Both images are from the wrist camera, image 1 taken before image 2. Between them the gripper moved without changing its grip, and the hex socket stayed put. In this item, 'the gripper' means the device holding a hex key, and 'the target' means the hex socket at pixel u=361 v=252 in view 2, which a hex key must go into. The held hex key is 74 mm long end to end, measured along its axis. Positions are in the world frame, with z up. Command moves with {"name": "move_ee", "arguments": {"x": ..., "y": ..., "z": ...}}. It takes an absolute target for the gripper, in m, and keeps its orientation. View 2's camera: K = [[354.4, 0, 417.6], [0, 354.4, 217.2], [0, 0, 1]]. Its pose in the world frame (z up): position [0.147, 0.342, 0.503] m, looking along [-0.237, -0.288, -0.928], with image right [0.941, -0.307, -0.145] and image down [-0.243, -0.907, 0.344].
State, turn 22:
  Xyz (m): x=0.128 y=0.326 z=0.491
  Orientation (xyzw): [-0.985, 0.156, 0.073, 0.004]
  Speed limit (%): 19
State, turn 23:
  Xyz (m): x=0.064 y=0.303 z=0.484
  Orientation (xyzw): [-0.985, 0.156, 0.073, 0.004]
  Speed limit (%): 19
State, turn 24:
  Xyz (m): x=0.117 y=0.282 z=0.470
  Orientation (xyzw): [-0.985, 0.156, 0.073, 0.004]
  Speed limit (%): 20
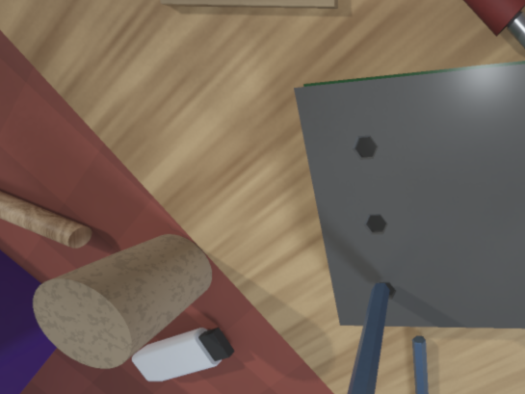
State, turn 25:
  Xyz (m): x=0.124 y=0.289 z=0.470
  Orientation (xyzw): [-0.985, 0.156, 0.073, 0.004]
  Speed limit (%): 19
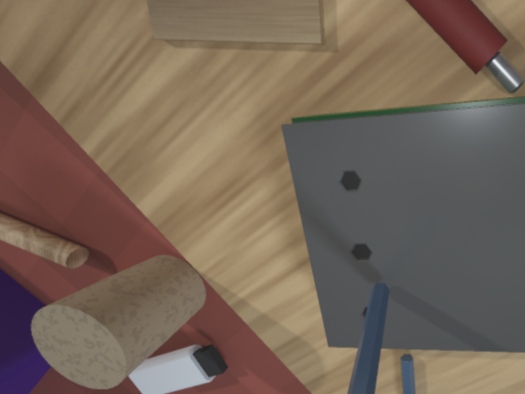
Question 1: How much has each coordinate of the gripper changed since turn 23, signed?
x=0.060 y=-0.014 z=-0.014
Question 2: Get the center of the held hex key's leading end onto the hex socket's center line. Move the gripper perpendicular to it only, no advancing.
{"name": "move_ee", "arguments": {"x": 0.121, "y": 0.301, "z": 0.470}}
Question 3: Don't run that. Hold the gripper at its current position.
{"name": "move_ee", "arguments": {"x": 0.124, "y": 0.289, "z": 0.470}}
